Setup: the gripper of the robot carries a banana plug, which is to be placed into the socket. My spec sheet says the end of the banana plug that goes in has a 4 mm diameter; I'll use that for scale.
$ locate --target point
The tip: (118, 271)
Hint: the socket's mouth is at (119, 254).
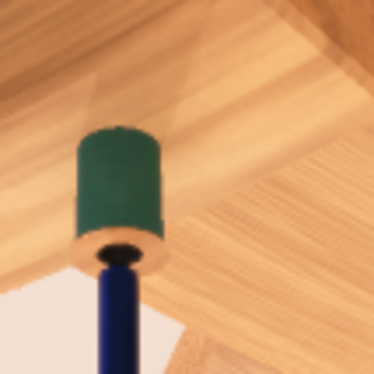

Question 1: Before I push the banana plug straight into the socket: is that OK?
Yes. It's lined up and straight, so slide it straight in.
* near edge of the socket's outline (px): (119, 242)
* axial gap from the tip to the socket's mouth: 2.1 mm
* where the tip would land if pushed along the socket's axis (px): (118, 254)
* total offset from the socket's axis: 0.1 mm
